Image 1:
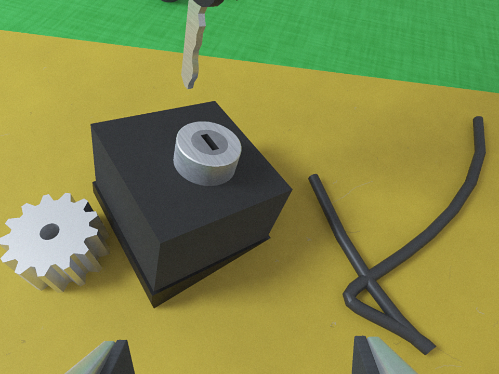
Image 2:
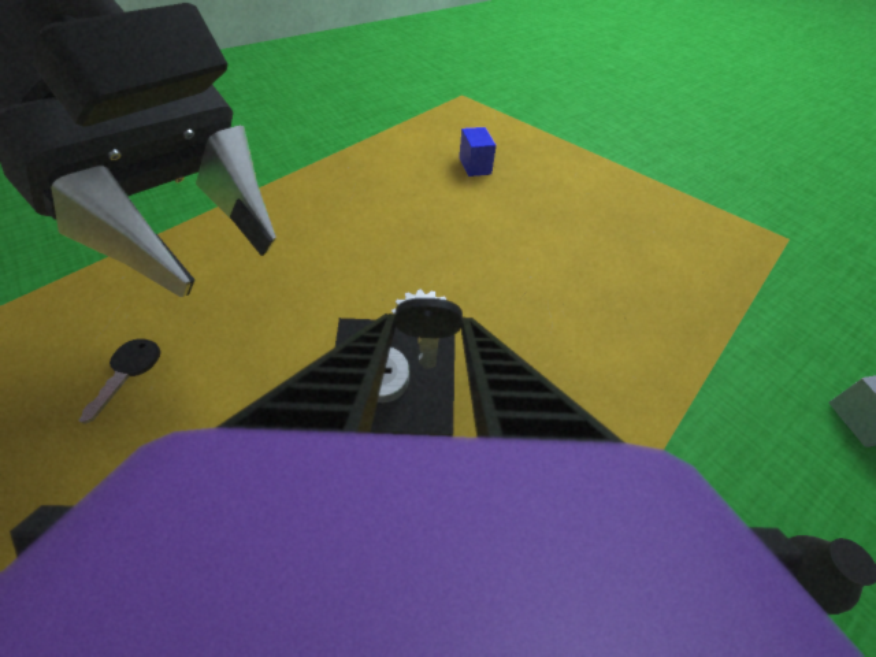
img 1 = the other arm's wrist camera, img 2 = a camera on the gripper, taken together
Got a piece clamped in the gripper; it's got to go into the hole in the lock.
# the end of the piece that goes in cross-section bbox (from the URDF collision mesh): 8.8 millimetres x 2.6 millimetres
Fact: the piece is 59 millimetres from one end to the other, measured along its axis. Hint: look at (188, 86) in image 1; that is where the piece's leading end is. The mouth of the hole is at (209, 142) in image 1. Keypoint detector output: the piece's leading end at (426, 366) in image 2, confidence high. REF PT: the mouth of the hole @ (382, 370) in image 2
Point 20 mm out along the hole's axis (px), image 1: (219, 100)
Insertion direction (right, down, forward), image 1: [-0.25, 0.65, 0.72]
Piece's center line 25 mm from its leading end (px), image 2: (427, 343)
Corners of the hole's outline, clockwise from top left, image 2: (373, 366), (392, 367), (391, 373), (372, 372)
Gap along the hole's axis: 10.8 mm
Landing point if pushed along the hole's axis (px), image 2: (426, 373)
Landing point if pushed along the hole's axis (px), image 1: (185, 108)

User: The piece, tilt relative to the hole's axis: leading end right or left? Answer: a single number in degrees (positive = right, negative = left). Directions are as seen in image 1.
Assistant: 1

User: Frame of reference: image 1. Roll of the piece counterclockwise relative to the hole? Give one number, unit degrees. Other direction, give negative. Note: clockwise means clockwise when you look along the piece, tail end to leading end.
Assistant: 0

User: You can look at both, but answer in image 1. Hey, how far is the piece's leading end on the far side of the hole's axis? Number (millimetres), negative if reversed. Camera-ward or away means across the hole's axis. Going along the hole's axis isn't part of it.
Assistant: 18.0

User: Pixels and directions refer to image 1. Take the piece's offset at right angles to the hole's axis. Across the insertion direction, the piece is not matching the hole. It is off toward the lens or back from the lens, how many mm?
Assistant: Back from the lens, 18.0 mm.
